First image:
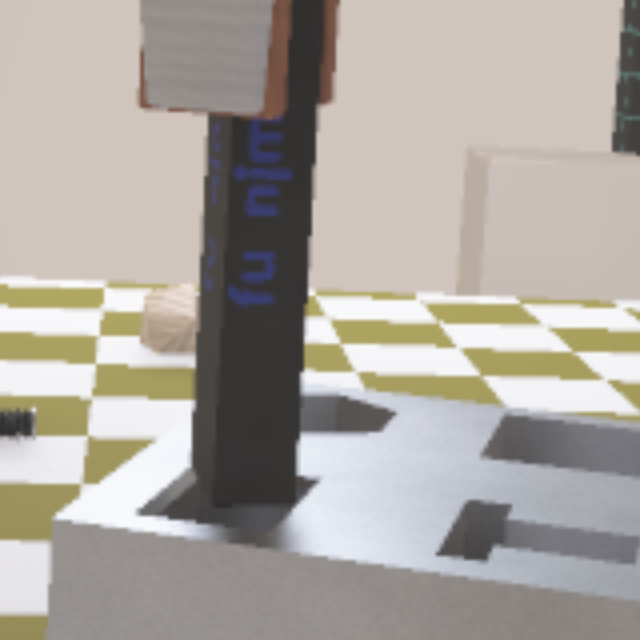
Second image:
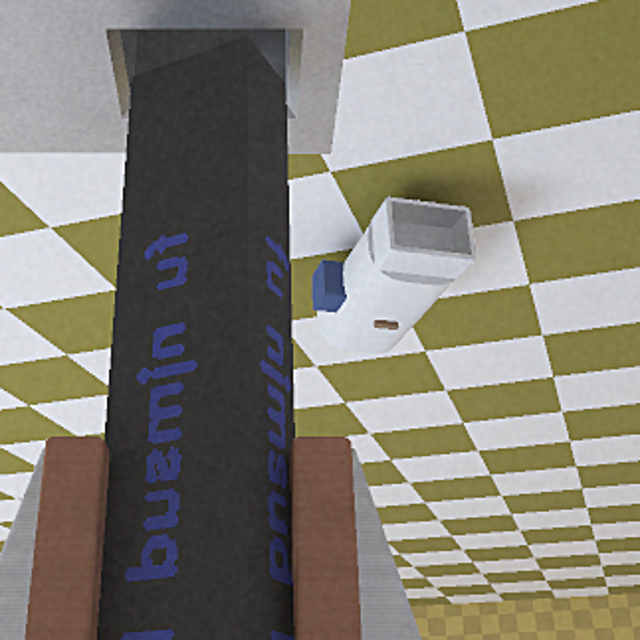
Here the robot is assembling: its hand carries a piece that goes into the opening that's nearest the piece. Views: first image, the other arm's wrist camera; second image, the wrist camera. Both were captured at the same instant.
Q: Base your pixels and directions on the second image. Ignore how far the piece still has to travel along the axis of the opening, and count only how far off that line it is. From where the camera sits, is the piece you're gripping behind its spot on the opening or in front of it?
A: In front

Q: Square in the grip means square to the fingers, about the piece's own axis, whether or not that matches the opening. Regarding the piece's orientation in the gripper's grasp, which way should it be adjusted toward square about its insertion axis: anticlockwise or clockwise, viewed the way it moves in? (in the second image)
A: Clockwise

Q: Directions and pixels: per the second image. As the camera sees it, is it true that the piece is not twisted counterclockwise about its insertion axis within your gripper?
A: No

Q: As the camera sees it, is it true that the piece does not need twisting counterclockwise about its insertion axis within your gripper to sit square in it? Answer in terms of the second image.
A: Yes

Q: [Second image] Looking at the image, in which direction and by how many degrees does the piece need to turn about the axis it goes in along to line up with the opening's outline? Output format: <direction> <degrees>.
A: clockwise 28
